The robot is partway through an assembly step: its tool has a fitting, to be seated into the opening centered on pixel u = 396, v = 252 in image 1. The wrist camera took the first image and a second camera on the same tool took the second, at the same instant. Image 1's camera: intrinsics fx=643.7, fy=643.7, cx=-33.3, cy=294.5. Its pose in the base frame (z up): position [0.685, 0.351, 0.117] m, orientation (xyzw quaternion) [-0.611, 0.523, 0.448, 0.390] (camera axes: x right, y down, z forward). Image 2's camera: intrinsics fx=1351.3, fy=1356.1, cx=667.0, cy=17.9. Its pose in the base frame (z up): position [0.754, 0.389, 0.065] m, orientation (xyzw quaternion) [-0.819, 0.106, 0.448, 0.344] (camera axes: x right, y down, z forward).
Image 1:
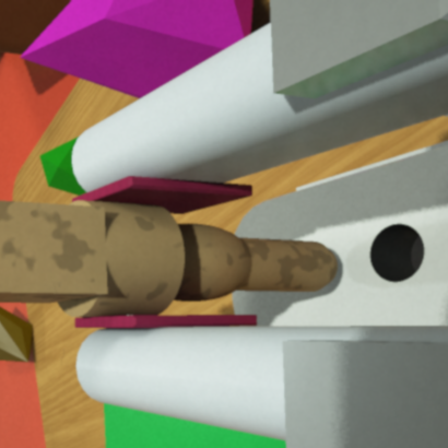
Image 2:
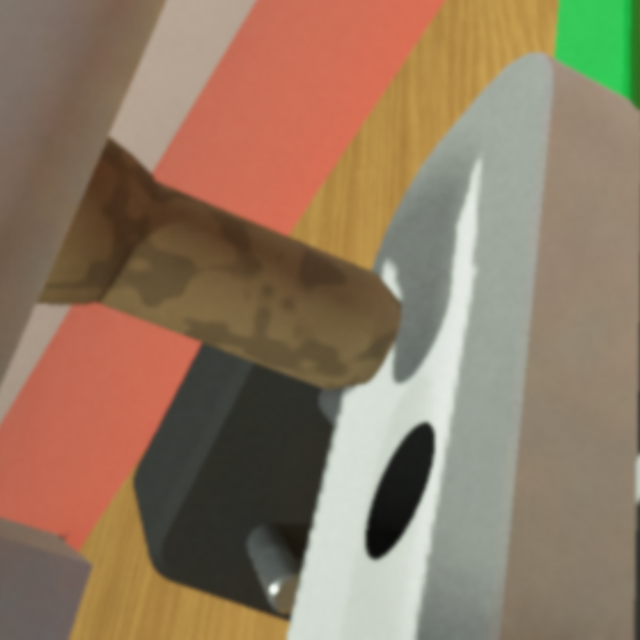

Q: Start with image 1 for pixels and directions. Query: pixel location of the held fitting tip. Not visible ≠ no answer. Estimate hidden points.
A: (321, 266)

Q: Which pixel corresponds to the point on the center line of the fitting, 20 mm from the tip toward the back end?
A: (210, 263)

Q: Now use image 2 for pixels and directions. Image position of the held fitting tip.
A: (379, 341)

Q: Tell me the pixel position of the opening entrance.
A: (399, 489)

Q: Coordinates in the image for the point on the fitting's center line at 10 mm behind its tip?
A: (229, 282)

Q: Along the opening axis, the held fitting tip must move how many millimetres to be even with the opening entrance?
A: 2.8 mm

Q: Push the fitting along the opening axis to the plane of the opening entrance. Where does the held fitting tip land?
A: (417, 358)

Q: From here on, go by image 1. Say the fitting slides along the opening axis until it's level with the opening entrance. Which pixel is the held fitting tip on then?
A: (336, 267)

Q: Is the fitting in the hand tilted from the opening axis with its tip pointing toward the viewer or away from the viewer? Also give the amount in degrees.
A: away, 2.1°

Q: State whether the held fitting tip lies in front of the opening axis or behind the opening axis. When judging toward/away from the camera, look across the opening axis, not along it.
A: behind

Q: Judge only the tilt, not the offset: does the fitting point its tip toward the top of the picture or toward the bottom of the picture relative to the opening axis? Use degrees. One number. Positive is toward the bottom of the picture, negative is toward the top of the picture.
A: +0.3

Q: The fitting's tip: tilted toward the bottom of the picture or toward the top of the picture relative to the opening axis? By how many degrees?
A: down, 0.3°

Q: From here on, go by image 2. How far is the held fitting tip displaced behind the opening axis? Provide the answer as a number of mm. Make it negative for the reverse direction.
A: +6.5
